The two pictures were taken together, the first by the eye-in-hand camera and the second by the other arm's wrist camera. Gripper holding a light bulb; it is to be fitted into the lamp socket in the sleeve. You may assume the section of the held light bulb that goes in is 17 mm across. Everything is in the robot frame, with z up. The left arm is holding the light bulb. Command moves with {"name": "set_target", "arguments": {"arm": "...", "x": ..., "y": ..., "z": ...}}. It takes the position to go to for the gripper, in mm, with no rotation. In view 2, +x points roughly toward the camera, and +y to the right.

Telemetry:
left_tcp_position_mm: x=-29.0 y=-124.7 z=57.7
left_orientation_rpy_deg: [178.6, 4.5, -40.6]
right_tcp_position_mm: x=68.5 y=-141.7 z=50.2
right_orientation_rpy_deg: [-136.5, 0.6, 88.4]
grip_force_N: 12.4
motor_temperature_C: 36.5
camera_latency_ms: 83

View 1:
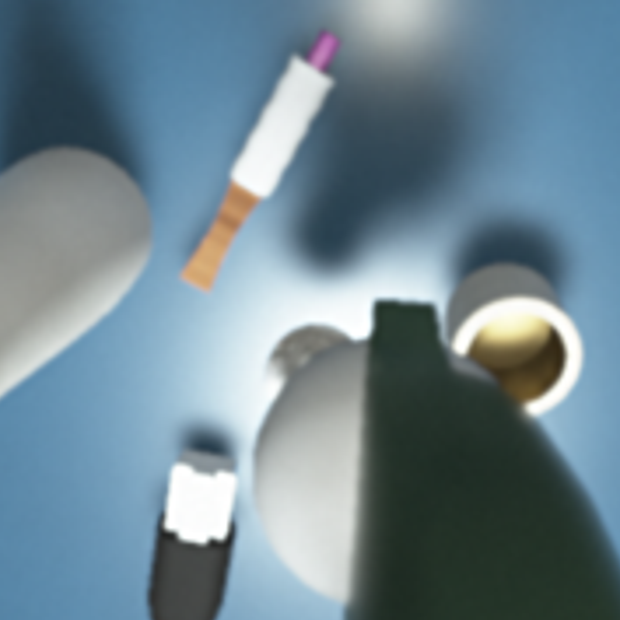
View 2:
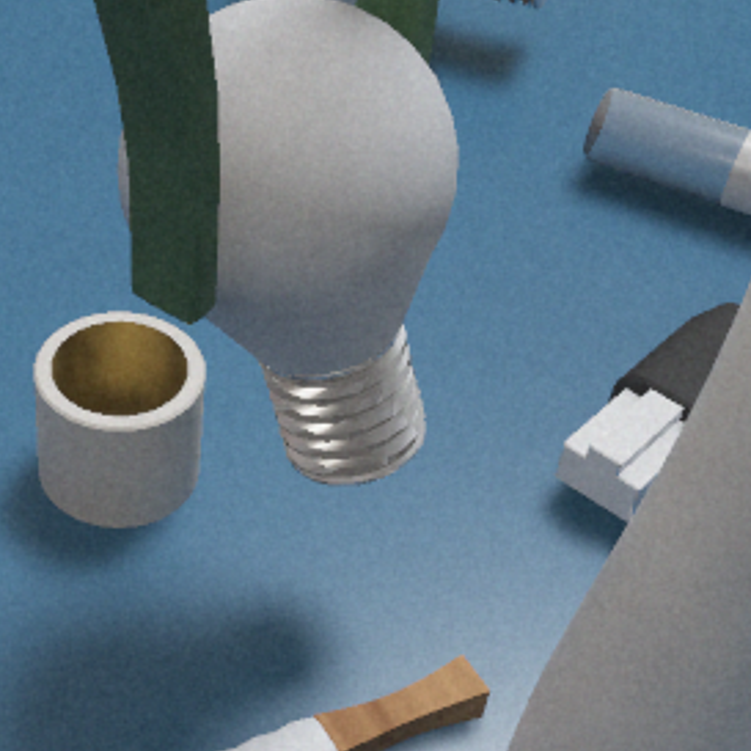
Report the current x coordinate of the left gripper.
-29.0
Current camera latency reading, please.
83 ms
